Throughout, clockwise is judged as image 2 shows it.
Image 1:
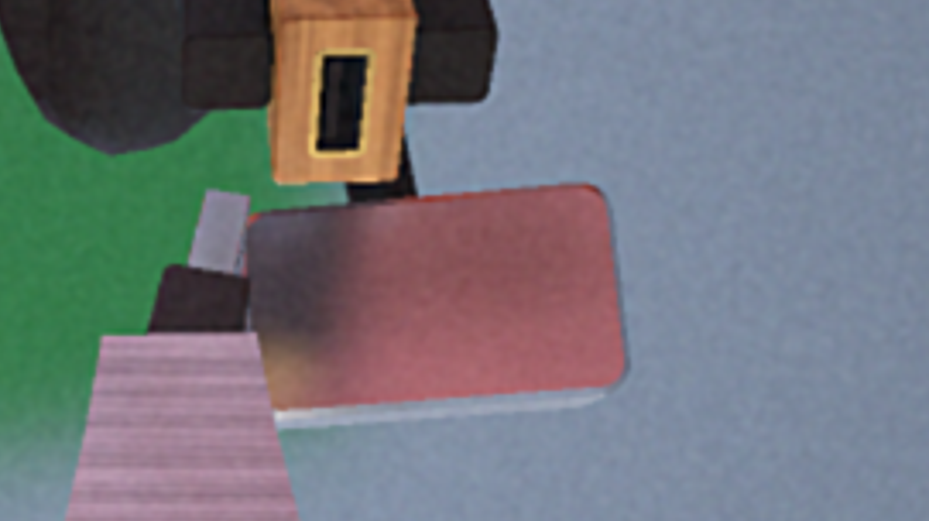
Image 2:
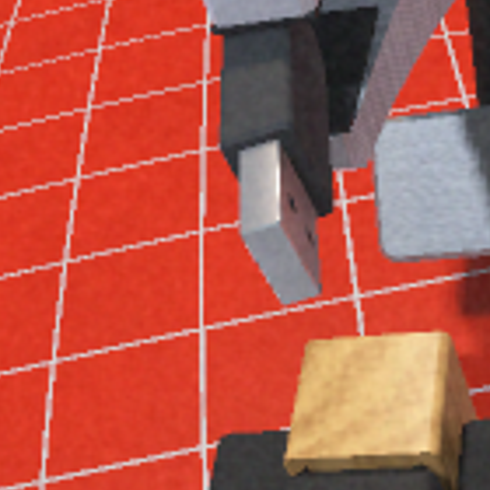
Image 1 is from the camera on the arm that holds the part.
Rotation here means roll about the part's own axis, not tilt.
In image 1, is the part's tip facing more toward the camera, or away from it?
away
